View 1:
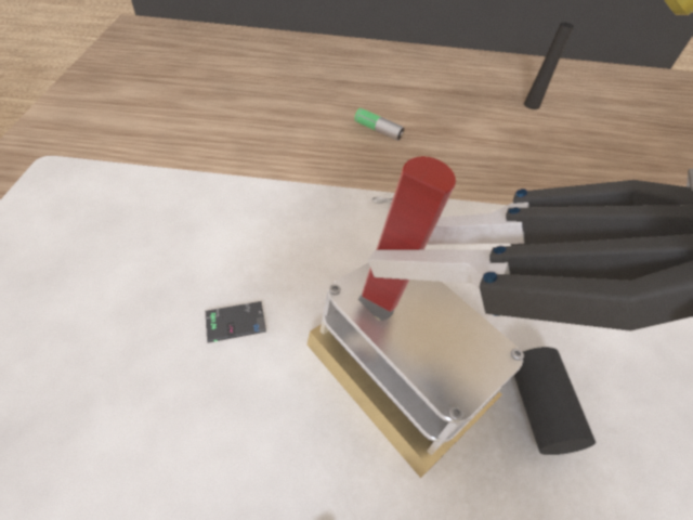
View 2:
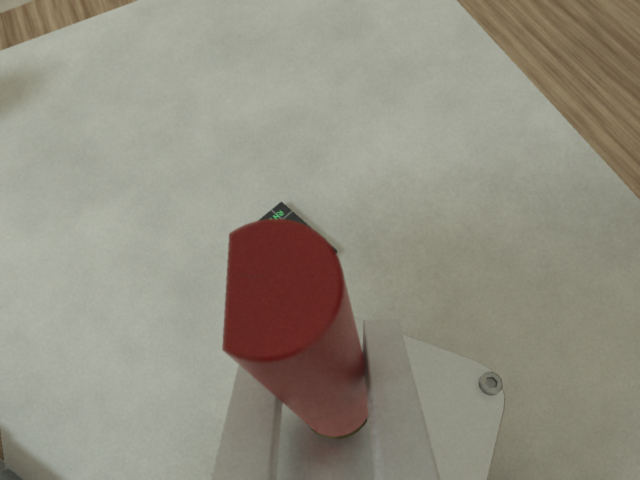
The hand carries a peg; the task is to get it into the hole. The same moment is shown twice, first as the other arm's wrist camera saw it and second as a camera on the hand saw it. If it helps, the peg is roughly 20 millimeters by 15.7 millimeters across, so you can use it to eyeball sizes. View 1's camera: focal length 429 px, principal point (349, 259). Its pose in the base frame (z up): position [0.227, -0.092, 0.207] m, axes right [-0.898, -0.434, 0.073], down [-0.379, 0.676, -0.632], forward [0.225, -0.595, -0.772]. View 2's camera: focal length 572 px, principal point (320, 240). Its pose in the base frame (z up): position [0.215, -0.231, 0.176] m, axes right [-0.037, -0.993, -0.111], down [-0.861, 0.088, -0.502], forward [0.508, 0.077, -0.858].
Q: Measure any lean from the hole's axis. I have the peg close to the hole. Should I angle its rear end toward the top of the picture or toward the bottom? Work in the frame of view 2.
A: Top

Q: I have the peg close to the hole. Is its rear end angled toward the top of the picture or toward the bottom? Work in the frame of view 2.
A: Bottom

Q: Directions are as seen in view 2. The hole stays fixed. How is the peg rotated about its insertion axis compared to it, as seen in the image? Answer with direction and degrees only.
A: counterclockwise 21.9 degrees

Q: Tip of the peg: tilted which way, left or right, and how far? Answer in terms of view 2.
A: 6.3° to the right

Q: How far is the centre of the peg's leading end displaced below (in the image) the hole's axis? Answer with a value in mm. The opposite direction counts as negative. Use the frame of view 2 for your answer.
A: +0.8

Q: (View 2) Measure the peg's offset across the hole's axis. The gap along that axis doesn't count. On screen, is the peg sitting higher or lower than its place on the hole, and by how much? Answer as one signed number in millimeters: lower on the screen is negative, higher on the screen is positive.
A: -0.8 mm
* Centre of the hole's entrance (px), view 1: (376, 304)
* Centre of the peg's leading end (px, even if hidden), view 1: (380, 296)
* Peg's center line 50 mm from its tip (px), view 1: (404, 237)
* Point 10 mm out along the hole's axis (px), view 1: (380, 293)
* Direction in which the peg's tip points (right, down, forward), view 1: [-0.15, 0.58, 0.80]
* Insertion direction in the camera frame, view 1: [-0.15, 0.68, 0.72]
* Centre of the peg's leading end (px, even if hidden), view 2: (334, 397)
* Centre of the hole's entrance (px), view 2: (335, 400)
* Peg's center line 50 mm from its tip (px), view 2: (308, 352)
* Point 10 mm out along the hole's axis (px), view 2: (335, 392)
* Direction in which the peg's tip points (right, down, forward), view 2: [0.12, 0.42, 0.90]
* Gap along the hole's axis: 8.0 mm
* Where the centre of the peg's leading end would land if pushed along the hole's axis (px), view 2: (334, 403)
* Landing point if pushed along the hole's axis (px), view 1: (377, 305)
